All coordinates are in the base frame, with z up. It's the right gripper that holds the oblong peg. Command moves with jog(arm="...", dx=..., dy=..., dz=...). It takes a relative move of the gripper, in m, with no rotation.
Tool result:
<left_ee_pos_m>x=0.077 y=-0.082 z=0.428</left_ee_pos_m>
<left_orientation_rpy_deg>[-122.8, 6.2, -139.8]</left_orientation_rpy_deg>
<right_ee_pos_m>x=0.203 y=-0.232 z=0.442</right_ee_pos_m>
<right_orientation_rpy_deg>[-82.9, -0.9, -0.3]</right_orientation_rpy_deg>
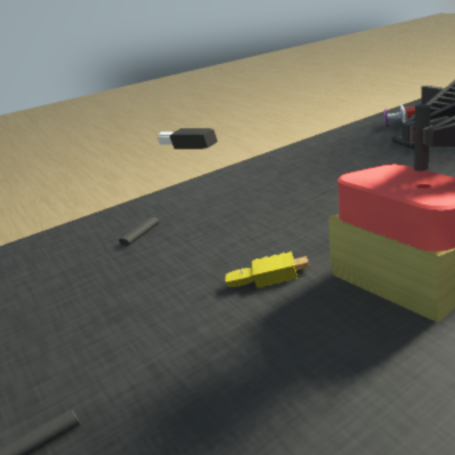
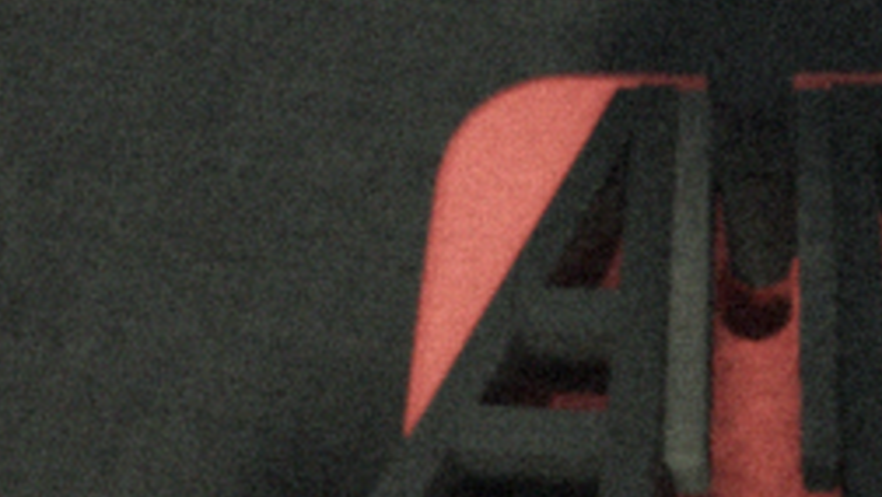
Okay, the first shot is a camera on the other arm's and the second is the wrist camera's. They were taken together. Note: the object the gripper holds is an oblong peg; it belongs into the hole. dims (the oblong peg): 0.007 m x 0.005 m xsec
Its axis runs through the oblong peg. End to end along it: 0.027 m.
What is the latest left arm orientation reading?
[-122.8, 6.2, -139.8]

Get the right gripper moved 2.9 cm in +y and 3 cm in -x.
jog(arm="right", dx=-0.030, dy=0.029, dz=0.000)
